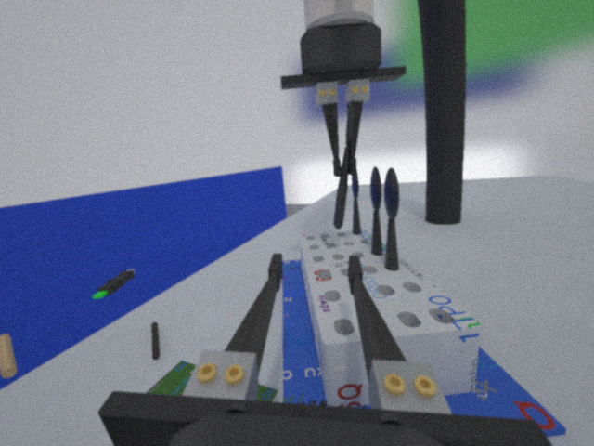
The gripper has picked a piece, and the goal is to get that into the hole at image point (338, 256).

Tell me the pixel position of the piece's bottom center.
(337, 227)
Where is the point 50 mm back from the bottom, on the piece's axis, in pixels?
(343, 176)
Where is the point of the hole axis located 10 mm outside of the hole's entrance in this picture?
(337, 247)
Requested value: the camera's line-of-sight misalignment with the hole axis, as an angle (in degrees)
69 degrees
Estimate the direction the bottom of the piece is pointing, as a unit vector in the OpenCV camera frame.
[-0.07, 0.96, 0.27]
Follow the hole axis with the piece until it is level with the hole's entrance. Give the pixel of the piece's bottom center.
(339, 252)
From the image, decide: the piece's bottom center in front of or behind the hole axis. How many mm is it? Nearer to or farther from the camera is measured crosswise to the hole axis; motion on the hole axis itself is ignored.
Hard to tell from this view: somewhere between 8.0 mm behind and 19.0 mm behind. A closer look or another angle would help.
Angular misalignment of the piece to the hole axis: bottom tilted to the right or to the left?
left
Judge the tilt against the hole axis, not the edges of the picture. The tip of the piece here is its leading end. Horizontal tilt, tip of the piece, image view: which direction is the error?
Left
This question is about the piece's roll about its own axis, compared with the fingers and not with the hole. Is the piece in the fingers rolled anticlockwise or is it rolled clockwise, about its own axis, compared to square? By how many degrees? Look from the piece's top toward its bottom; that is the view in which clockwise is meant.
Unclear from this view: probably between 25 degrees clockwise and 8 degrees anticlockwise. I'd look again from closer, or from another side.
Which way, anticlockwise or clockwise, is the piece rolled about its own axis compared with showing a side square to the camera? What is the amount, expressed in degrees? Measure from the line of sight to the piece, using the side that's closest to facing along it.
Can't tell exactly from this view: somewhere between 11 degrees clockwise and 21 degrees anticlockwise. I'd look again from closer, or from another side.
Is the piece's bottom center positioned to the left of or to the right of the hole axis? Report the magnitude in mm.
right, 1.3 mm
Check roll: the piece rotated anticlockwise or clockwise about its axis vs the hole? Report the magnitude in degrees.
Can't tell exactly from this view: probably between 24 degrees clockwise and 8 degrees anticlockwise. I'd look again from closer, or from another side.
